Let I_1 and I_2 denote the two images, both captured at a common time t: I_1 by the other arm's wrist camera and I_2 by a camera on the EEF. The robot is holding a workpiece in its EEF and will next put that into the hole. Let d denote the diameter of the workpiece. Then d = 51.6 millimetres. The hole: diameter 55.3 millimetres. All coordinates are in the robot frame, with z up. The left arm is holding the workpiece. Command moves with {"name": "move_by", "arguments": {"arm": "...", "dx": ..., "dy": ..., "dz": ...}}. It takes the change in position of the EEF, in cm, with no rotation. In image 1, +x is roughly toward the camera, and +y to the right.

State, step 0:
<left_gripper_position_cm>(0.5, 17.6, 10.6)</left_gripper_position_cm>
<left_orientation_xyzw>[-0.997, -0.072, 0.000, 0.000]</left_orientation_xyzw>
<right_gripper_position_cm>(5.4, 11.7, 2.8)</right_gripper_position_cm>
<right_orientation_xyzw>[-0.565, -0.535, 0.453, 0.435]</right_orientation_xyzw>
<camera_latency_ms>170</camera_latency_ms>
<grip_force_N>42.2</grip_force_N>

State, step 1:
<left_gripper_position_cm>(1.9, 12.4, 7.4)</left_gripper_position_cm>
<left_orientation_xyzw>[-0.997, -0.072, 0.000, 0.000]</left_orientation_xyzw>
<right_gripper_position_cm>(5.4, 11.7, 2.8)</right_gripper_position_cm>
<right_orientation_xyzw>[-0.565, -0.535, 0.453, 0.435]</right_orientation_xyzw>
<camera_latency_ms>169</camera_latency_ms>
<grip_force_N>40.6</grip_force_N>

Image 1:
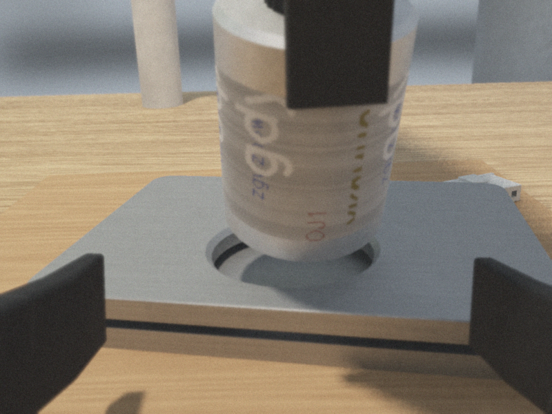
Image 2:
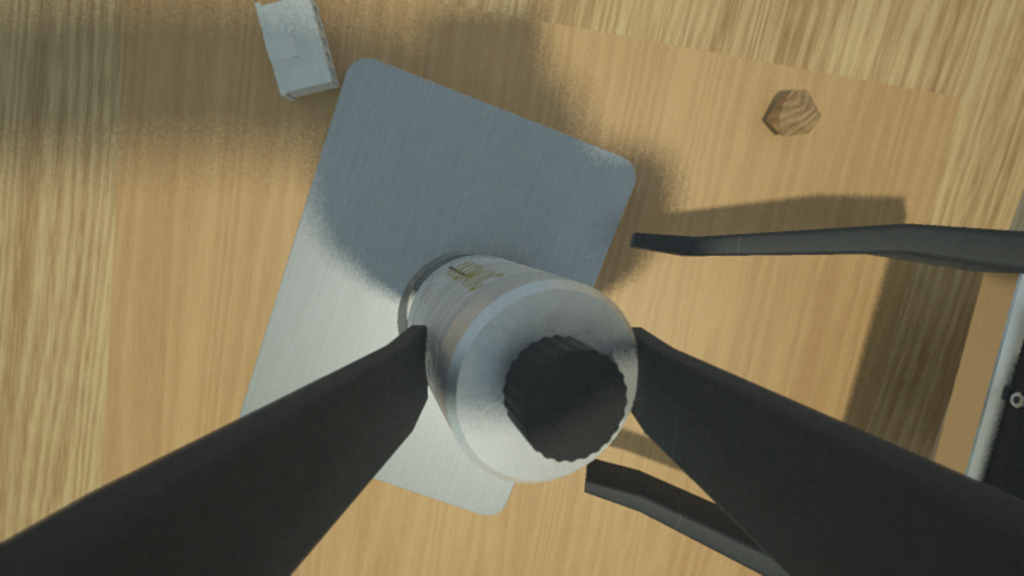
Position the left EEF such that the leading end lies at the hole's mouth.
{"name": "move_by", "arguments": {"arm": "left", "dx": -0.3, "dy": -0.4, "dz": -1.4}}
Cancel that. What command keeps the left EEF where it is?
{"name": "move_by", "arguments": {"arm": "left", "dx": 0.0, "dy": 0.0, "dz": 0.0}}
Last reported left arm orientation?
[-0.997, -0.072, 0.000, 0.000]
